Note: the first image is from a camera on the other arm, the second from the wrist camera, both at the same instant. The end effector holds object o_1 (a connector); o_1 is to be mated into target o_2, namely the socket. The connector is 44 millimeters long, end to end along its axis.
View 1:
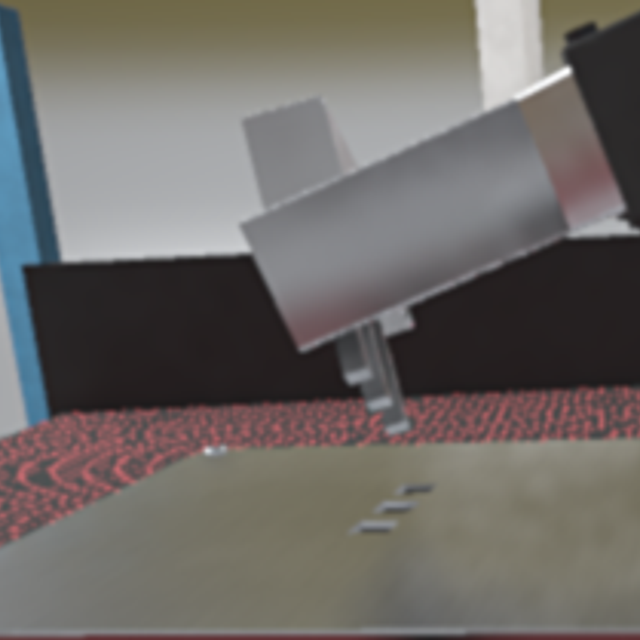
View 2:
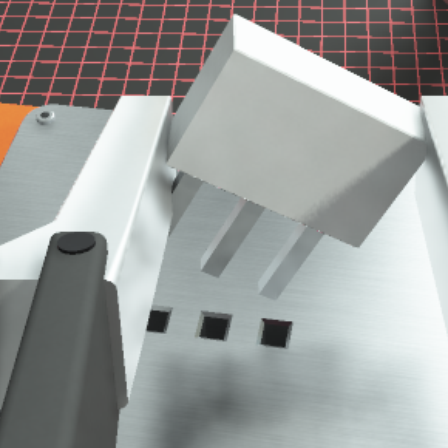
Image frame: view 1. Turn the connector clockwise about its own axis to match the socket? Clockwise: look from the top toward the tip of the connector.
Yes
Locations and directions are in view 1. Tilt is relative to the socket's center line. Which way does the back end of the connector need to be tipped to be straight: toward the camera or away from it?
The back end needs to be tipped toward the camera.
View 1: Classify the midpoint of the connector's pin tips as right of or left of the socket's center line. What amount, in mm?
Left, 1 mm
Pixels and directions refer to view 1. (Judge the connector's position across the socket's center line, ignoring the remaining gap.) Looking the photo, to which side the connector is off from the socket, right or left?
Left
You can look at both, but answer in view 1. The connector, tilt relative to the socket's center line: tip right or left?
Right
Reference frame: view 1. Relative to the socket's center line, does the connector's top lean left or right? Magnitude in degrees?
Left, 8 deg
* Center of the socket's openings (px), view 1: [396, 506]
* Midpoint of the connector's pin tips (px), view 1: [379, 403]
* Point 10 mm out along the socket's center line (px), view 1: [390, 446]
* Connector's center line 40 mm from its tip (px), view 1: [322, 190]
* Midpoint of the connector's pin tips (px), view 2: [209, 268]
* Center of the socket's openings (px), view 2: [213, 325]
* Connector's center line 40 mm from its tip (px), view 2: [322, 98]
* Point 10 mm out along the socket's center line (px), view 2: [210, 295]
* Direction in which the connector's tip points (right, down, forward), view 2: [-0.50, 0.74, 0.45]
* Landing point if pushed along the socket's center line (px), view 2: [215, 321]
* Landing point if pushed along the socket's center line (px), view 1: [389, 506]
